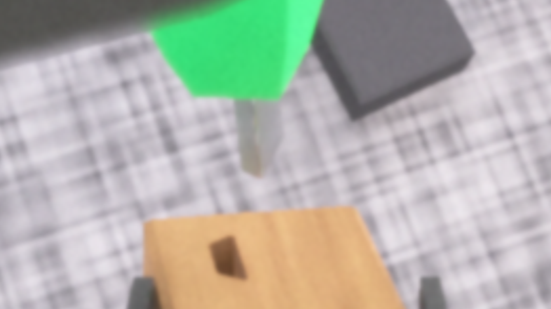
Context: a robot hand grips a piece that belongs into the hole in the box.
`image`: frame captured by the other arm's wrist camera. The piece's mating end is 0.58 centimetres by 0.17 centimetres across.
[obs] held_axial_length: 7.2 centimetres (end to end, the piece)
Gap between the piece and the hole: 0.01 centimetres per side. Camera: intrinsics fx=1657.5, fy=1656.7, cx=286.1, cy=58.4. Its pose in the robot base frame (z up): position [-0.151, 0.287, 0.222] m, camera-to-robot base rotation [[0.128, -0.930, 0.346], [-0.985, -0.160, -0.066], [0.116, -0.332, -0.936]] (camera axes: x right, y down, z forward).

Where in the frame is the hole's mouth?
[226, 257]
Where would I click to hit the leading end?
[260, 157]
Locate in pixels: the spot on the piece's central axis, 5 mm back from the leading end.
[253, 87]
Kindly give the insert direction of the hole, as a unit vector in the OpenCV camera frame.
[-0.03, 0.92, 0.39]
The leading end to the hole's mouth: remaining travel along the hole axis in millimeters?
7 mm
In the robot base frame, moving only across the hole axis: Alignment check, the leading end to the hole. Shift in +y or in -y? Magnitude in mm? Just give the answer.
2 mm +y
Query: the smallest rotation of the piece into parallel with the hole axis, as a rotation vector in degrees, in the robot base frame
[4, 2, -5]
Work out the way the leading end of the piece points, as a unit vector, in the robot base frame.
[-0.69, -0.26, -0.68]
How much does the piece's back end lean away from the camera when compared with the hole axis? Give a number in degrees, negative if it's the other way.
-2
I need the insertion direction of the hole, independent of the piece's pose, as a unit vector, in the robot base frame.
[-0.73, -0.15, -0.67]
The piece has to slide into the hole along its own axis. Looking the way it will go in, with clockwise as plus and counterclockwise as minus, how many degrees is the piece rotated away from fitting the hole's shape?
+25°
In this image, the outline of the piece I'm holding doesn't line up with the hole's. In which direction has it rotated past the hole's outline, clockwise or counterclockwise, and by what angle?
Clockwise, 25°.
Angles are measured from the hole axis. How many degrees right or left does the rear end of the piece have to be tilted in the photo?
6° right.
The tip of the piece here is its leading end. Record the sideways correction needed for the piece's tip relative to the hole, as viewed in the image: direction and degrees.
Left, 6°
